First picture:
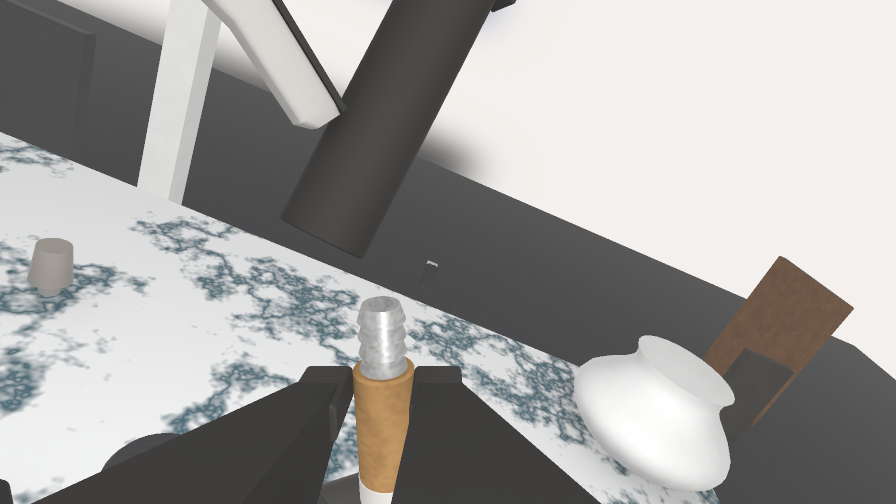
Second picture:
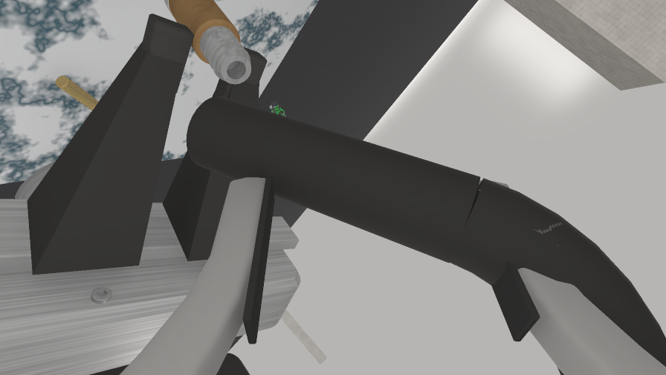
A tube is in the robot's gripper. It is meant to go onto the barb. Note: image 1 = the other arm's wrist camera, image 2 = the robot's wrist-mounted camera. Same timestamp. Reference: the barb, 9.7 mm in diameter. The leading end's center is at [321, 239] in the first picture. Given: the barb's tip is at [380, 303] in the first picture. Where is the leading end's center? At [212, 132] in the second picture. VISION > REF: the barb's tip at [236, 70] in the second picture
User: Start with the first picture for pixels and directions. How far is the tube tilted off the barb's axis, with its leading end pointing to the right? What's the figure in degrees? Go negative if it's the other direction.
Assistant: -30

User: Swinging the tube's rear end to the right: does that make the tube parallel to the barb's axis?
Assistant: no

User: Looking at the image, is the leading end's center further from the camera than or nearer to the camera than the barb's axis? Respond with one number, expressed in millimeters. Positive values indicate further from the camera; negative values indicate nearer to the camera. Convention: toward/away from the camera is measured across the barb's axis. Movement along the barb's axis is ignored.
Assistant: -7

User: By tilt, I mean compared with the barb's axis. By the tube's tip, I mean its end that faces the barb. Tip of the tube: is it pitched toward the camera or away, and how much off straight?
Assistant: Toward, 17°
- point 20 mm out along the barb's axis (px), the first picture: [376, 203]
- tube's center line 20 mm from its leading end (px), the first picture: [375, 135]
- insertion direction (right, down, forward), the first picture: [0.00, 0.95, 0.32]
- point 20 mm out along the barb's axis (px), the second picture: [269, 116]
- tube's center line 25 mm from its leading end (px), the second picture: [314, 167]
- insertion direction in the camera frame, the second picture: [-0.49, -0.67, 0.55]
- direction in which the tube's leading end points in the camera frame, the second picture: [-0.90, -0.32, 0.30]
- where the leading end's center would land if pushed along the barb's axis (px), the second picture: [191, 92]
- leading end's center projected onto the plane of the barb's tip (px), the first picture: [328, 324]
